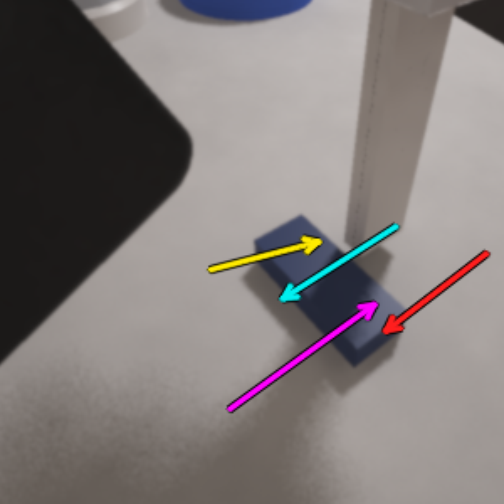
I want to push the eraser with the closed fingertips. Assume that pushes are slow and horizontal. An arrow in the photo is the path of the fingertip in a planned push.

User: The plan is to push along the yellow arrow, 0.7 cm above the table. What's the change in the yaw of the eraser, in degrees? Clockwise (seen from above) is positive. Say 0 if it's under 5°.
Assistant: 49
